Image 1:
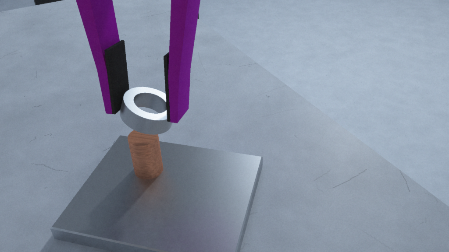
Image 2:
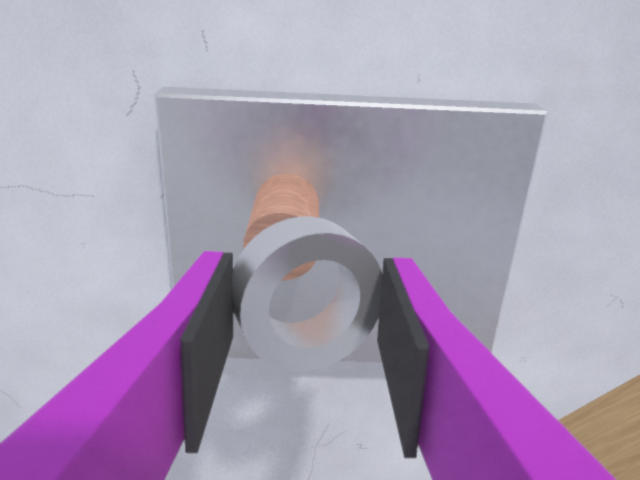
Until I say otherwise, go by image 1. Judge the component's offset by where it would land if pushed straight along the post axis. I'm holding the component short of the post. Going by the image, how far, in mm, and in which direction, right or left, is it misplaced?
4 mm, right
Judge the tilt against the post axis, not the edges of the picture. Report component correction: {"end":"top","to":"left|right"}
{"end":"top","to":"left"}
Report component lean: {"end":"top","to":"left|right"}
{"end":"top","to":"right"}
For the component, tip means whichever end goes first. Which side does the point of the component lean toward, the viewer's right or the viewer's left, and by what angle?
The viewer's left, 20.4°
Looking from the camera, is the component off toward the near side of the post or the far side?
Near side
